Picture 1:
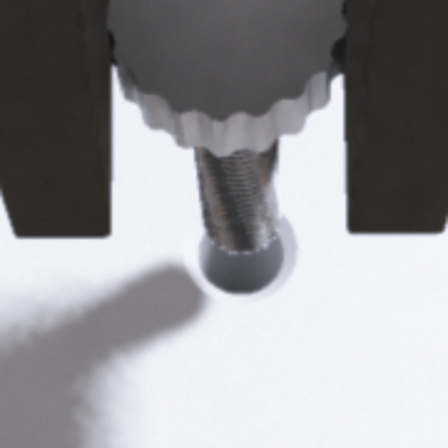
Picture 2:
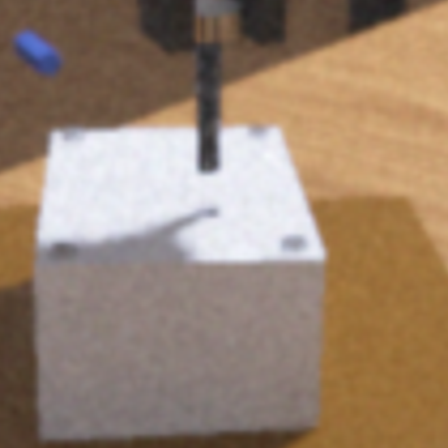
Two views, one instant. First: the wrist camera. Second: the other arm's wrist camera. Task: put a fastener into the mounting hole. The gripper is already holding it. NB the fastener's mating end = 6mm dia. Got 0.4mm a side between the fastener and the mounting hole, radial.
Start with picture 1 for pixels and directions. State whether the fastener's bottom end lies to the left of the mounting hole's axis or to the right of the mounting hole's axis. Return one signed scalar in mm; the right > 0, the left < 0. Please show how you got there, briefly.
Tip at (242,217), mounting hole at (240,249)
Gap along the axis ≈ 10.1 mm
Pushed straight in, it lands at (241,266)
Its miss has a component of 1.3 px to the right
Scale that way ≈ 12.7 px/mm
Offset = 1.3 / 12.7 = 0.1 mm
So: 0.1
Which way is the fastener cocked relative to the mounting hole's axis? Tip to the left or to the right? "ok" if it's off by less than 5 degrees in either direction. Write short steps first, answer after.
Tip at (242,217)
30 mm back along its center line: (230,61)
If it were straight, that would be at (244,33)
The difference has a component of 14.1 px to the left
At about 16.14 px/mm, that's 14.1 / 16.14 = 0.9 mm
Its tail end leans asin(0.9 / 30) = 2° that way, so its tip points to the right
So: ok
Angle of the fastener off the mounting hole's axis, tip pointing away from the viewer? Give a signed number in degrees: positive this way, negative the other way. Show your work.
Tip at (242,217)
30 mm back along its center line: (230,61)
If it were straight, that would be at (244,33)
The difference has a component of 27.6 px toward the viewer
At about 14.77 px/mm, that's 27.6 / 14.77 = 1.9 mm
Its tail end leans asin(1.9 / 30) = 4° that way, so its tip points away from the viewer
So: 4
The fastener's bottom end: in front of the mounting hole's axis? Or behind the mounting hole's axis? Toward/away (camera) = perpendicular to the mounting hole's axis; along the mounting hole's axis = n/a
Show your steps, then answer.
Picture 1: tip at (242,217), mounting hole at (240,249)
Picture 2: tip at (208,170), mounting hole at (205,210)
Let g be the gap along the axis, d the offset away from picture 1's camera, and s the offset to the right in picture 1
s ≈ 0.1 mm
In picture 1 it looks 2.3 mm out along the axis: 0.37 g + 0.93 d = 2.3
In picture 2 it looks 8.8 mm out along the axis: 0.92 g + 0.36 d + 0.13 s = 8.8
Solving: g = 10.2 mm, d = -1.6 mm
So: in front
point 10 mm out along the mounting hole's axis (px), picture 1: (241,200)
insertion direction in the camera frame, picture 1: [0.02, 0.26, 0.97]
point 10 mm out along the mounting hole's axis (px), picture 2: (206,168)
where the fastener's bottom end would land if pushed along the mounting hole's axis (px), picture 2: (208,212)
